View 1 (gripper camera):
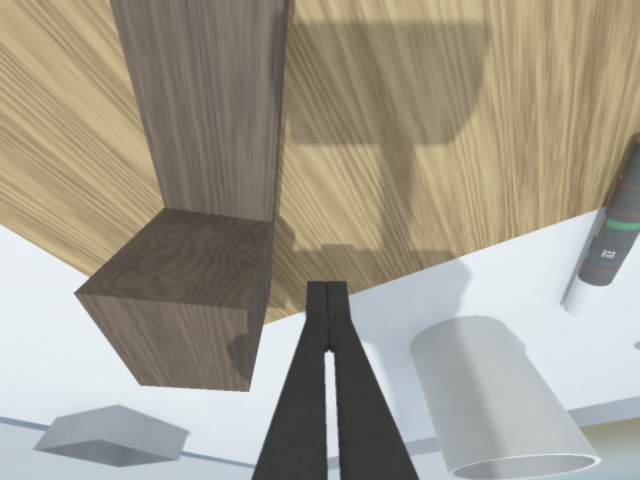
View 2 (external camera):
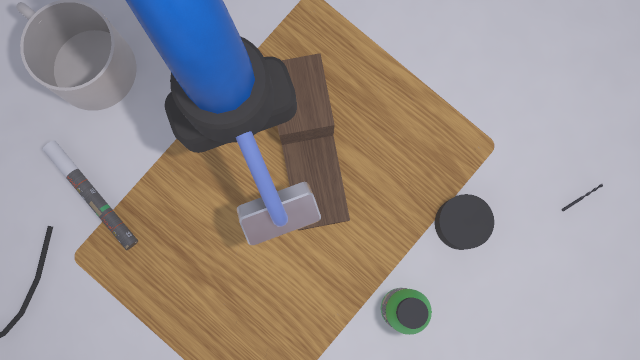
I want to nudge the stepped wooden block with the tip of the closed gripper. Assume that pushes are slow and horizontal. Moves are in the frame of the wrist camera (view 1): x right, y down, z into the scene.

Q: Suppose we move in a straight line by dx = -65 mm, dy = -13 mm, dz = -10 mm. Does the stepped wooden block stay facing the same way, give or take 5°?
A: No
